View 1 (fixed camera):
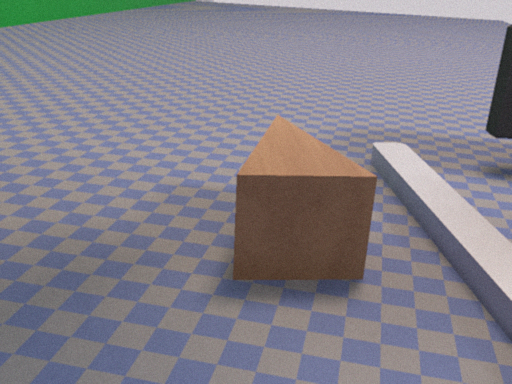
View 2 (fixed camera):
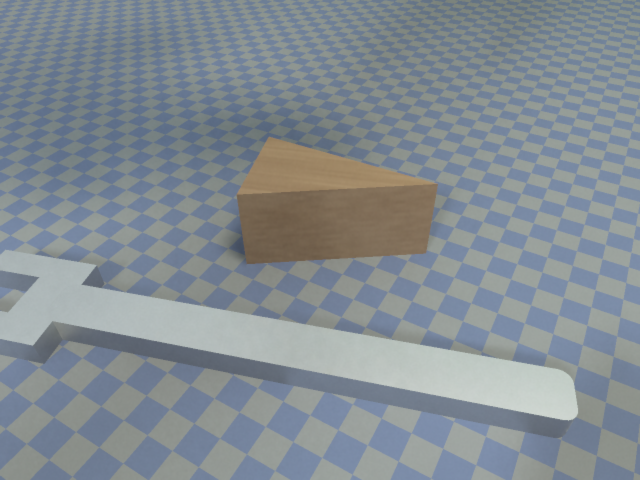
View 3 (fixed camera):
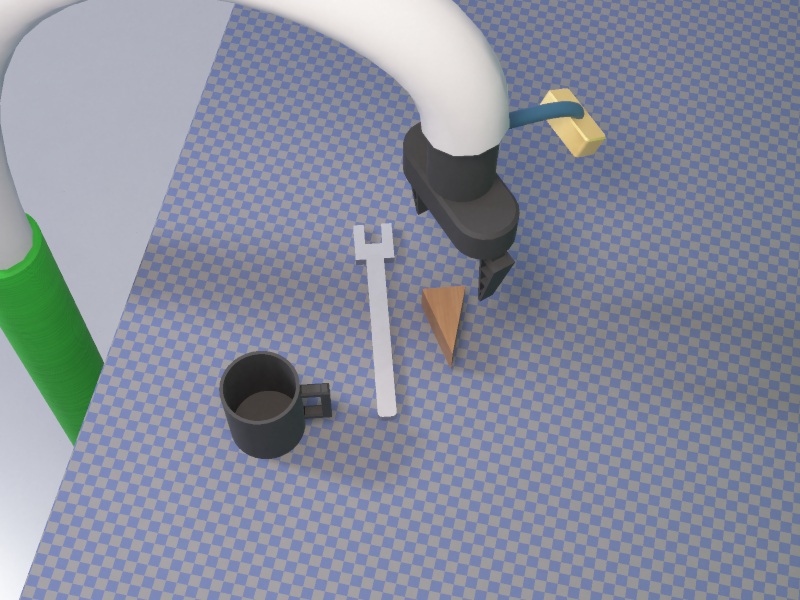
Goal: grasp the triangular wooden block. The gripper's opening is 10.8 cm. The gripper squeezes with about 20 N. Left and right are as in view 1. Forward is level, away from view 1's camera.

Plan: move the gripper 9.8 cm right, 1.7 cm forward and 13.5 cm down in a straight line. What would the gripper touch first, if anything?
The wrench
